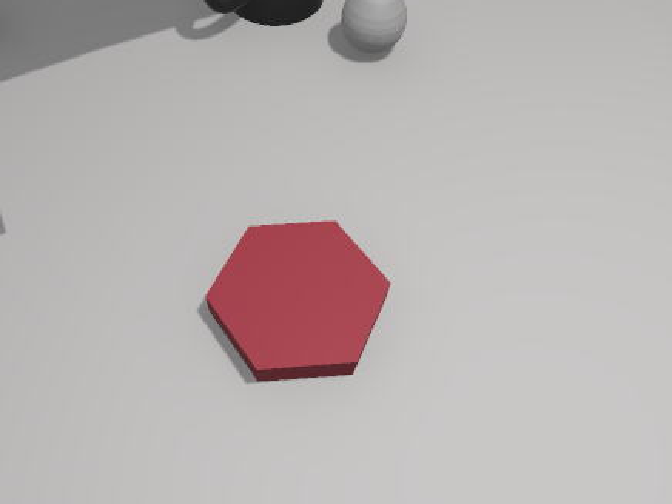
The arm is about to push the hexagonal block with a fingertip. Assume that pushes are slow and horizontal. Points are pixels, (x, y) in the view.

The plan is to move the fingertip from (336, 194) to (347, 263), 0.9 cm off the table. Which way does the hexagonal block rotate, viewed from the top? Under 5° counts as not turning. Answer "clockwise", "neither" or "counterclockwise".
clockwise
